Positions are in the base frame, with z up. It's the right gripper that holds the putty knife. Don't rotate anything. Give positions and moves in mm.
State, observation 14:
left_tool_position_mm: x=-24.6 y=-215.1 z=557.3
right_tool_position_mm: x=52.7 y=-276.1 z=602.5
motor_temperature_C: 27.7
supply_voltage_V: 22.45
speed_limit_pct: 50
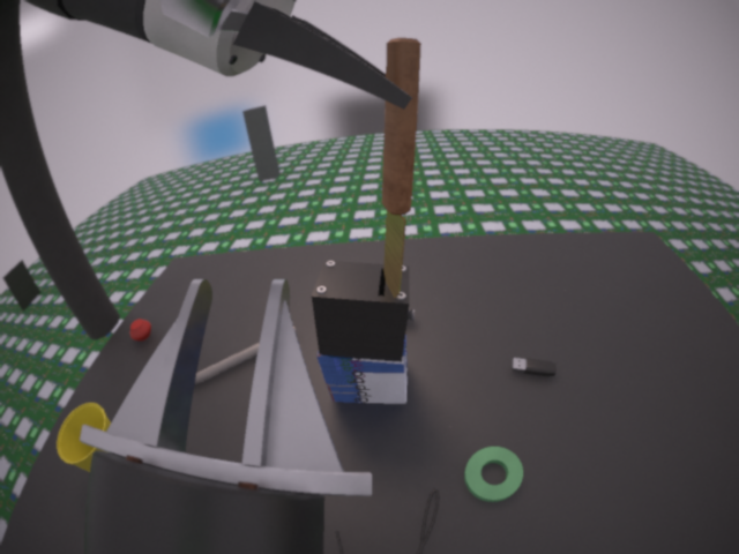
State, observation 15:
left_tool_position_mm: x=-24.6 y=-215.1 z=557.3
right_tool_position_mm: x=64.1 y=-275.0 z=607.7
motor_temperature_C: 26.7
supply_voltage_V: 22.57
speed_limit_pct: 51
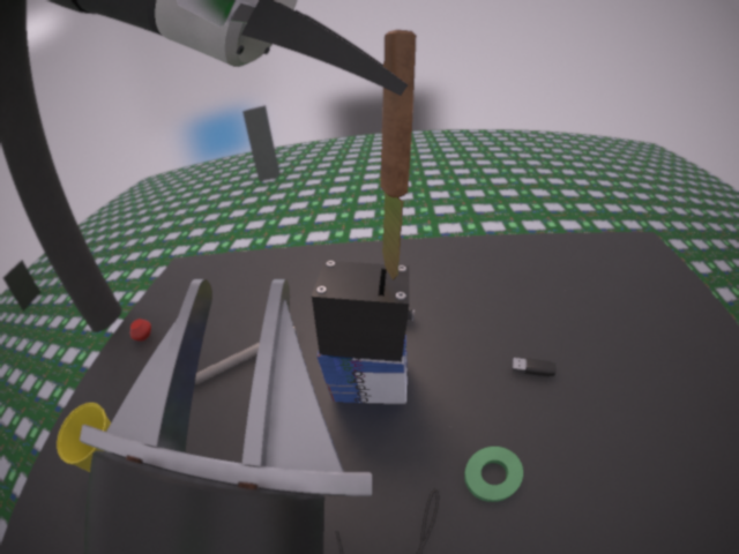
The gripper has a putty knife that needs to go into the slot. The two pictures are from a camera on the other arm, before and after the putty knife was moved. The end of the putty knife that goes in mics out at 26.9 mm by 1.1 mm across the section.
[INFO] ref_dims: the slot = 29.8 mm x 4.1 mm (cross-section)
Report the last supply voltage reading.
22.57 V
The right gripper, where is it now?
x=64.1 y=-275.0 z=607.7
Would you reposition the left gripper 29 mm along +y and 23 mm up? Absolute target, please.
x=-24.6 y=-186.1 z=580.3
